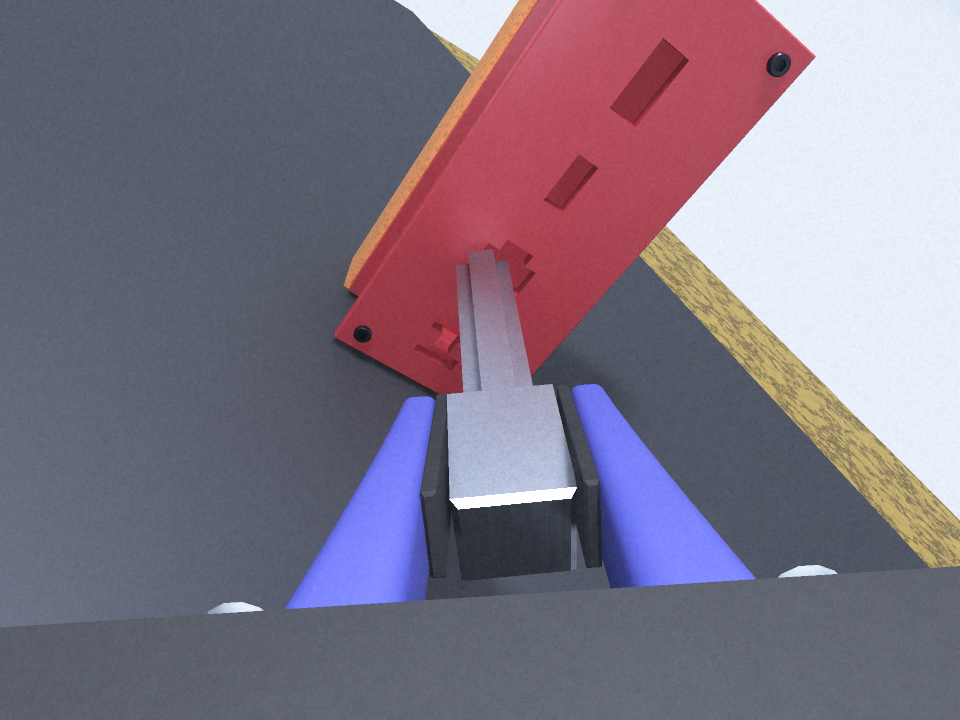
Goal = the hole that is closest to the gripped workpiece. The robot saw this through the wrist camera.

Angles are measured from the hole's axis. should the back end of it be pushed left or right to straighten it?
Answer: left

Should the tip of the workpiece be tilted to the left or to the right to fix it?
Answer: The tip should be tilted to the right.

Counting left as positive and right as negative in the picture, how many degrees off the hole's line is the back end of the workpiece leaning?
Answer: -2°

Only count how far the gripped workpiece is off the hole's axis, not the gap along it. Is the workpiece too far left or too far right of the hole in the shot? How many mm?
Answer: Left, 5.0 mm

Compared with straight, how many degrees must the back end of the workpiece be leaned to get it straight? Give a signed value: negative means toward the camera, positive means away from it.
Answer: -2°

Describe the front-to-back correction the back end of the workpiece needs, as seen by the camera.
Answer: Leaning toward the camera

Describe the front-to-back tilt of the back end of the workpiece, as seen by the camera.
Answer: Leaning away from the camera
